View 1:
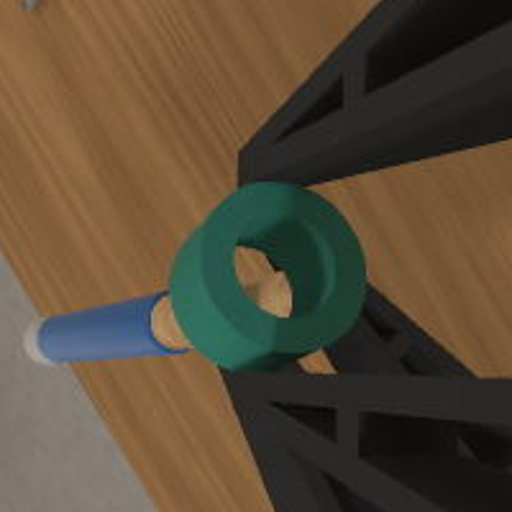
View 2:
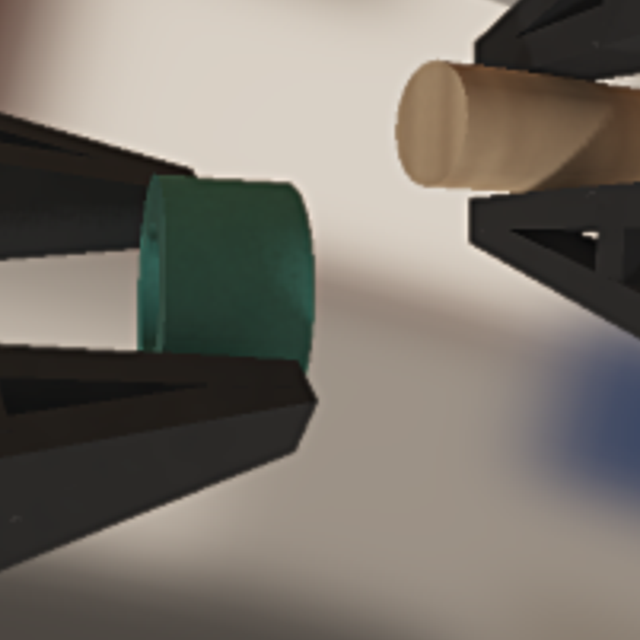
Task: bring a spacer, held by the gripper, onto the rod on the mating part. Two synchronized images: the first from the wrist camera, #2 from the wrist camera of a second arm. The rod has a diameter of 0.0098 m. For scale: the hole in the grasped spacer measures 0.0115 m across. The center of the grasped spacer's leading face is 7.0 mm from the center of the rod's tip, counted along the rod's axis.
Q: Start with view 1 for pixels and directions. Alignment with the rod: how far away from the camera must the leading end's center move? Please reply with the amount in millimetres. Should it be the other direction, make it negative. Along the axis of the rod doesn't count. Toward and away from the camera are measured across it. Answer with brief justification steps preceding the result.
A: View 1: leading end at [246, 294], rod at [329, 298]
View 2: leading end at [286, 299], rod at [429, 123]
Let g be the gap along the axis, d the offset away from view 1's camera, and s the offset downward in view 1
s ≈ -2.2 mm
In view 1 it looks -9.3 mm out along the axis: 0.59 g + 0.8 d + 0.01 s = -9.3
In view 2 it looks 10.0 mm out along the axis: 0.83 g - 0.18 d - 0.53 s = 10.0
Solving: g = 7.0 mm, d = -16.8 mm
Answer: 16.8
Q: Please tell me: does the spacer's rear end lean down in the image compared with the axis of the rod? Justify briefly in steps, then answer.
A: Leading end at [246, 294]
10 mm back along its center line: [282, 267]
If it were straight, that would be at [295, 285]
The difference has a component of 20.1 px up in the image
At about 9.5 px/mm, that's 20.1 / 9.5 = 2.1 mm
Its rear end leans asin(2.1 / 10) = 12° that way, so its leading end points down in the image
Answer: No
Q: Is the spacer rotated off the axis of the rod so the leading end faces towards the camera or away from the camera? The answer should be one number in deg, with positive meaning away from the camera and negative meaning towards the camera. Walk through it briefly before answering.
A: Leading end at [246, 294]
10 mm back along its center line: [282, 267]
If it were straight, that would be at [295, 285]
The difference has a component of 7.9 px towards the camera
At about 7.96 px/mm, that's 7.9 / 7.96 = 1.0 mm
Its rear end leans asin(1.0 / 10) = 6° that way, so its leading end points away from the camera
Answer: 6
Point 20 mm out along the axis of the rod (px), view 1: [438, 282]
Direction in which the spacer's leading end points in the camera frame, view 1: [-0.28, 0.23, 0.93]
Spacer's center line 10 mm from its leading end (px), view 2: [160, 296]
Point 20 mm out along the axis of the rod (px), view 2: [183, 98]
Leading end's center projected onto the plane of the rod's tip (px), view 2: [361, 299]
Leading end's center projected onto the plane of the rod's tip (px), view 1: [216, 299]
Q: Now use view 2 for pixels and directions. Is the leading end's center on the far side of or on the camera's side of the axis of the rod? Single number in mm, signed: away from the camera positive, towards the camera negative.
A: 8.9
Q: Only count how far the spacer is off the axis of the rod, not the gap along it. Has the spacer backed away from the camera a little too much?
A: Yes
